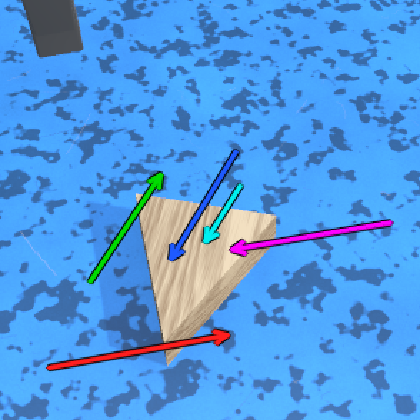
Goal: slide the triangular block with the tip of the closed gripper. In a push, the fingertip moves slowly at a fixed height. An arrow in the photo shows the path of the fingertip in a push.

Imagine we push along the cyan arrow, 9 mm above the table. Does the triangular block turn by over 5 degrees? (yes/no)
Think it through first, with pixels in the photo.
The push goes from [240, 185] to [205, 241].
In the photo, it goes mostly down.
The center of mass is at [193, 260].
The push's line passes through the center of mass.
Pushing down, through the center of mass, slides it with almost no turn.
Answer: no
